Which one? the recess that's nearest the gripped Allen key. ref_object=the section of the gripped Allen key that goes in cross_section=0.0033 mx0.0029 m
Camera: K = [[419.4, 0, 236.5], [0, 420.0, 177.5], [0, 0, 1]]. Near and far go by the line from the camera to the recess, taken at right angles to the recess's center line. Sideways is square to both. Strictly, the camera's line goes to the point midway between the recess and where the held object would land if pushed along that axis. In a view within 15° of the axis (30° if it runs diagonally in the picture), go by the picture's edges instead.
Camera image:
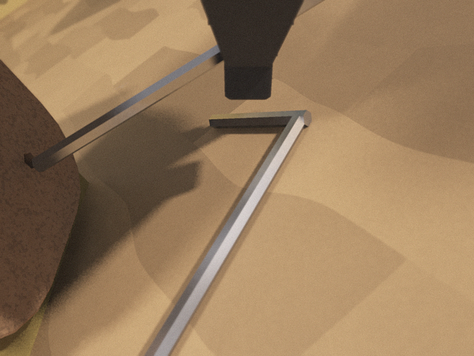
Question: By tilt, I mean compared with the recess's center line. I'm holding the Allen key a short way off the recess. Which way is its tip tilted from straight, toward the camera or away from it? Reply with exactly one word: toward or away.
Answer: toward

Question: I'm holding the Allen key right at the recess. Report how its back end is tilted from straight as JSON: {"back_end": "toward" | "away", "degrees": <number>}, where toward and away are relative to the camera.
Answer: {"back_end": "away", "degrees": 8}

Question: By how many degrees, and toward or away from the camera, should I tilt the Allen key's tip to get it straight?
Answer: 8 degrees, away from the camera.

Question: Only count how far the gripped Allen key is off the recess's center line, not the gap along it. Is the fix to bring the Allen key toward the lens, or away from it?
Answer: Away from the lens, 2.4 mm.

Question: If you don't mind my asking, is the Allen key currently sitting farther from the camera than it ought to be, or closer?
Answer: closer

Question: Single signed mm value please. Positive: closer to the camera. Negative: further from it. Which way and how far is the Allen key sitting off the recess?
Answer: 2.4

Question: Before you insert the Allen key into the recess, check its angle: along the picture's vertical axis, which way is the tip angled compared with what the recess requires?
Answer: Down

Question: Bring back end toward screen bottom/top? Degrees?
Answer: Toward screen bottom, 4°

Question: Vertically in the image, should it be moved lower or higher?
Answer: Higher
